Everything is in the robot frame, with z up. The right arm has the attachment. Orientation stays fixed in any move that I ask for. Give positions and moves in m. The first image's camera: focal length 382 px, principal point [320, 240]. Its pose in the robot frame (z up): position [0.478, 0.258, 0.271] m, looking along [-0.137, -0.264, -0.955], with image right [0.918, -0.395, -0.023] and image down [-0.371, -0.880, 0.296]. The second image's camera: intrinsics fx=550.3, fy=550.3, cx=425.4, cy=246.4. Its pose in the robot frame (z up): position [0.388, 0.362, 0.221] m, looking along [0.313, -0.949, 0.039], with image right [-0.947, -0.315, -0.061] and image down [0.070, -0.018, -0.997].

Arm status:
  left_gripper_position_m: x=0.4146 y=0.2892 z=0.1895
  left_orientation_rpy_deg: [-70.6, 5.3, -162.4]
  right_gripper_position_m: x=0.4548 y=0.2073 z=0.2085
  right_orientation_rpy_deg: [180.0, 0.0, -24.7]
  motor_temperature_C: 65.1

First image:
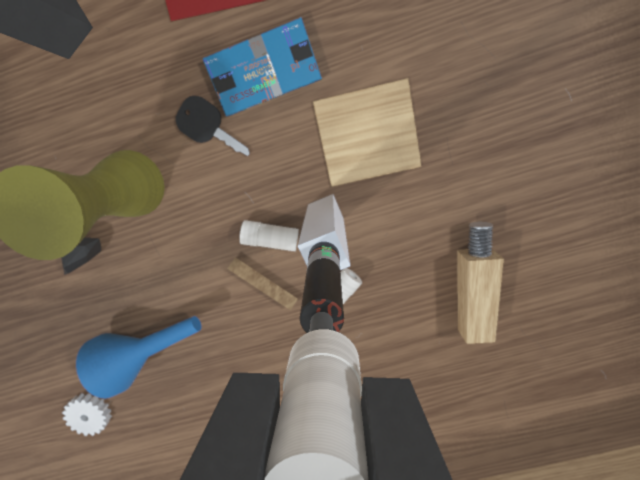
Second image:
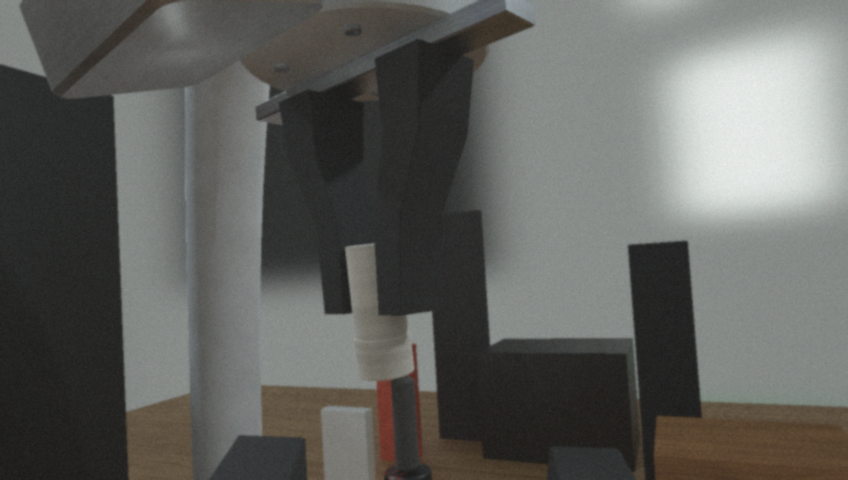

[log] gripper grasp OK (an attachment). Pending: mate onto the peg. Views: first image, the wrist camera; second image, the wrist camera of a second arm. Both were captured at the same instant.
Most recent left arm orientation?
[-70.6, 5.3, -162.4]
